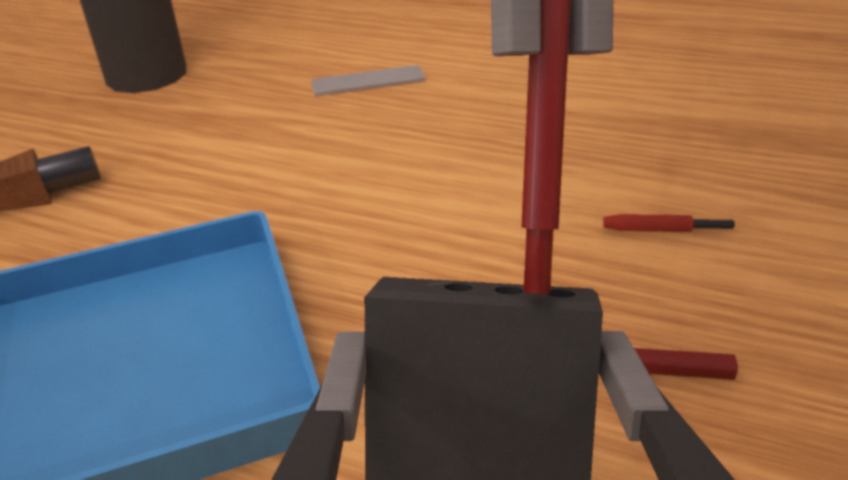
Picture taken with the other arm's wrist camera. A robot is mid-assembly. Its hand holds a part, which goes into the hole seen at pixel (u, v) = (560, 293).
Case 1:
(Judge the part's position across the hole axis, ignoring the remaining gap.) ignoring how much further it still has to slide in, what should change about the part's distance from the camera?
make it farther

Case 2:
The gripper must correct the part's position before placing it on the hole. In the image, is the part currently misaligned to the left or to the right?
To the left

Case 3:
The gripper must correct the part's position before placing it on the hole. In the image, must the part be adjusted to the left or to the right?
To the right

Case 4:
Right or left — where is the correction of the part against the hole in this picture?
Right

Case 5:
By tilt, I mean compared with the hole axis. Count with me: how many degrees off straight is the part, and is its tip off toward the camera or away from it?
4 degrees, toward the camera.

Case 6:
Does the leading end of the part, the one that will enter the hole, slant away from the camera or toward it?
toward
